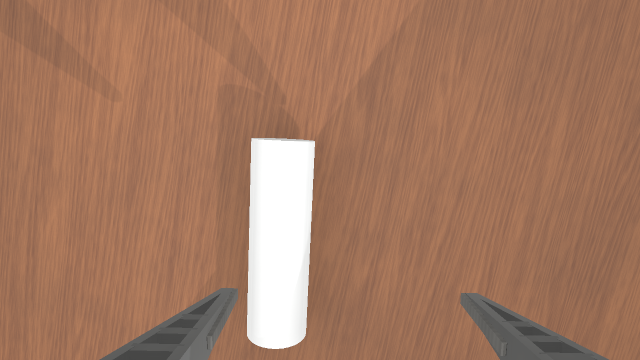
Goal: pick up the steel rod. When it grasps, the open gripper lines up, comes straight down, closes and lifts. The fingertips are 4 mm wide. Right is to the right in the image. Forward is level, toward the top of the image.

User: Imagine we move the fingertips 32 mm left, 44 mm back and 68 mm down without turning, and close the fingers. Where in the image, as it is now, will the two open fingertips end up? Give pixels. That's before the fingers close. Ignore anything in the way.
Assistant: [211, 313] and [354, 316]

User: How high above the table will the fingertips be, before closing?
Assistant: 16 mm

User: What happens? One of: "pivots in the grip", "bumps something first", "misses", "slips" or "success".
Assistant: pivots in the grip

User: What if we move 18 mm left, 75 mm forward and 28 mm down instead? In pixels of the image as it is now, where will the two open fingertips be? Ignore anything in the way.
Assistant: [204, 92] and [399, 95]

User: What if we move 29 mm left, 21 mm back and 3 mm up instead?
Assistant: [158, 350] and [378, 355]

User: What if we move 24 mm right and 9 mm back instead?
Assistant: [305, 317] and [525, 322]

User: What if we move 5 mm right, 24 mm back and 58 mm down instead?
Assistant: [273, 286] and [426, 289]

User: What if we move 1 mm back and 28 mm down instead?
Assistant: [252, 267] and [437, 271]

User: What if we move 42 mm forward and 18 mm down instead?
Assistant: [245, 172] and [449, 176]

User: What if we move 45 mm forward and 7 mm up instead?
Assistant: [229, 174] and [474, 178]
